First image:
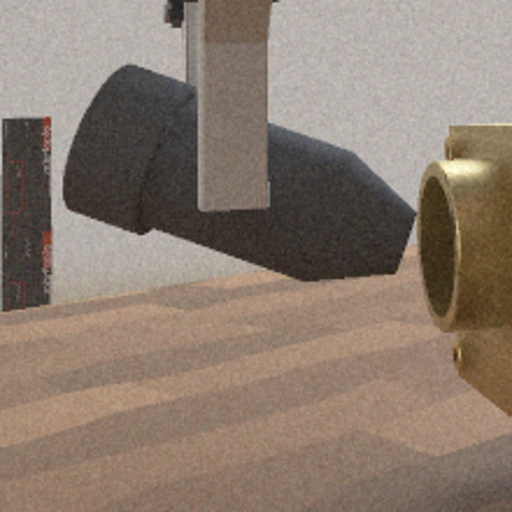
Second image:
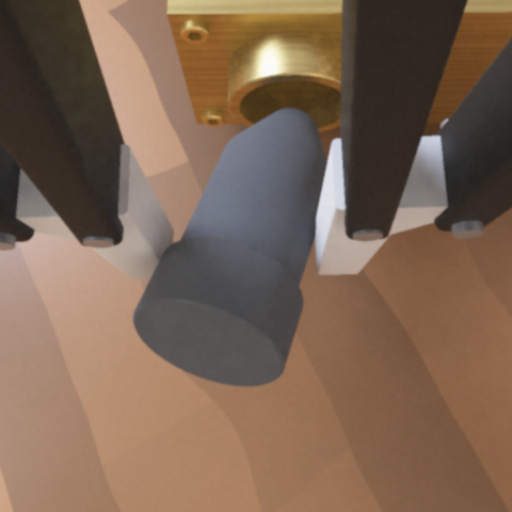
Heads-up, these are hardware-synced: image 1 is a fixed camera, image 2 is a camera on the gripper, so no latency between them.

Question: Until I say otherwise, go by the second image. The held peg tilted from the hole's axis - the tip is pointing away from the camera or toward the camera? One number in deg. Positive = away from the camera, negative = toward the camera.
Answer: +23

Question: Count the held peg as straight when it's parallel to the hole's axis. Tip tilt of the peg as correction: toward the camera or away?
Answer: As correction, the tip should be tilted 23° toward the camera.

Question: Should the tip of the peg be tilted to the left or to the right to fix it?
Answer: The tip should be tilted to the left.

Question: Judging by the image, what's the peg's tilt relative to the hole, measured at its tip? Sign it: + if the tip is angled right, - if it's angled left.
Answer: 15°

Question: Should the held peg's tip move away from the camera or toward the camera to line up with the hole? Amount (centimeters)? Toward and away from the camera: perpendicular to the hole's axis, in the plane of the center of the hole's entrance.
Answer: Away, 0.10 cm

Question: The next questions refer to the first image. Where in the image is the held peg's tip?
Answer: [406, 243]

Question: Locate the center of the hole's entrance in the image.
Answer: [436, 245]

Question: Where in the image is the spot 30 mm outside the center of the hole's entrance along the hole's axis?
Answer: [278, 258]

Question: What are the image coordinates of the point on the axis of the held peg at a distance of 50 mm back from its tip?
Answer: [161, 157]

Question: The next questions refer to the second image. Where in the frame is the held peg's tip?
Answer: [293, 128]

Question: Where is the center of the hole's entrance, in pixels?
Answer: [293, 108]

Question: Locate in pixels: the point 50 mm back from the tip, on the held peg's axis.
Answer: [228, 293]

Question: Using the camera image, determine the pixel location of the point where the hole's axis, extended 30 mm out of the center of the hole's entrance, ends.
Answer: [294, 224]

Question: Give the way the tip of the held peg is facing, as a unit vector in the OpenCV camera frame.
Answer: [0.28, -0.76, 0.58]

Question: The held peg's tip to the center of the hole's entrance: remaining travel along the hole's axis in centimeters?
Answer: 0.59 cm

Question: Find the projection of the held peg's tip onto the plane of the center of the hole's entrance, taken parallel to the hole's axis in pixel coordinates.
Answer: [293, 106]

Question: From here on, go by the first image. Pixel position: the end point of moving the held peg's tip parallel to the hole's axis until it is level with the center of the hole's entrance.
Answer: [435, 240]

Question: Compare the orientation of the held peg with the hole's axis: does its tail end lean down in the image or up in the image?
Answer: Up
